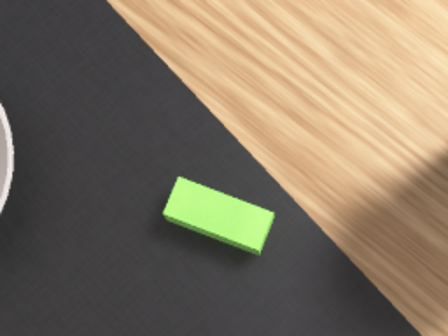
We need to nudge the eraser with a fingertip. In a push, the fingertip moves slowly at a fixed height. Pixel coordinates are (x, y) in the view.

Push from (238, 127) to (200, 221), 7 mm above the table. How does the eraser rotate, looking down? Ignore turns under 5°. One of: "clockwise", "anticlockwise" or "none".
anticlockwise

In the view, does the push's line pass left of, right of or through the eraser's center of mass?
Left of it

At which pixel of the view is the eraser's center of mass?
(219, 216)

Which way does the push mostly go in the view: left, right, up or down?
down
